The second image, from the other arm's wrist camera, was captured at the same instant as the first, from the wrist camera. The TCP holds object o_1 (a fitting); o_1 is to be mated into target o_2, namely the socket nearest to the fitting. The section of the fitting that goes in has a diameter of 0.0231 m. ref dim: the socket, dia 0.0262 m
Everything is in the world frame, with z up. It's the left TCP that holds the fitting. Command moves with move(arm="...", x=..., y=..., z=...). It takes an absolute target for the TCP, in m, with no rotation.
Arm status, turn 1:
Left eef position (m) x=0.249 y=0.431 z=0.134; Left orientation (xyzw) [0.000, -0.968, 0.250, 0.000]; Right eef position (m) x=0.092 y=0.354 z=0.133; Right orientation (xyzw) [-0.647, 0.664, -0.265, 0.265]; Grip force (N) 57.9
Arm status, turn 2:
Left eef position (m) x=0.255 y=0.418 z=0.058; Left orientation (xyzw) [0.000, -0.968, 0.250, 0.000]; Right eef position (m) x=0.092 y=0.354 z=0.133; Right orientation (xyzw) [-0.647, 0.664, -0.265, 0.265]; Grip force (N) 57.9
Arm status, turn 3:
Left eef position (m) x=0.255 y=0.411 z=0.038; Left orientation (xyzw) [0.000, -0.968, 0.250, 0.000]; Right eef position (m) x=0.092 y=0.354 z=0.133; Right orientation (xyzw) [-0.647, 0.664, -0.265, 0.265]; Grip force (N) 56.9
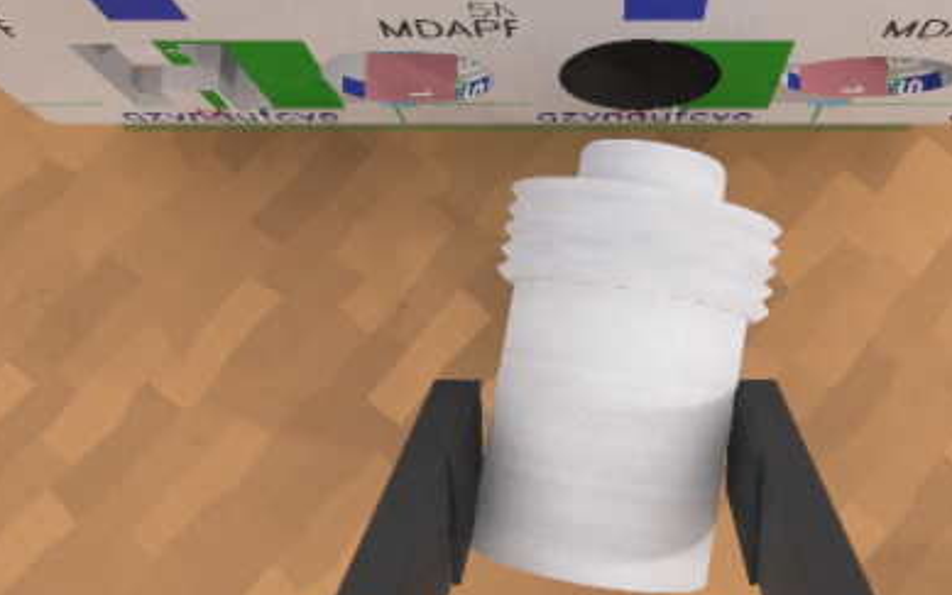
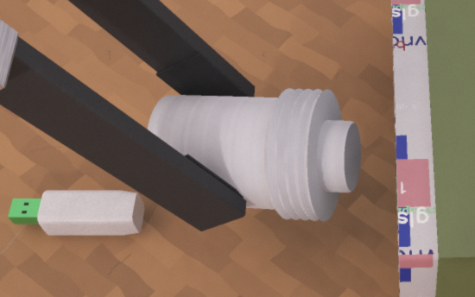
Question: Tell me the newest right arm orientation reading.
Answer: [-0.647, 0.664, -0.265, 0.265]
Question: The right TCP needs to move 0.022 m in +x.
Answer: move(arm="right", x=0.114, y=0.354, z=0.133)
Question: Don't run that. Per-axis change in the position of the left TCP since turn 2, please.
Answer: x=0.000 y=-0.007 z=-0.020
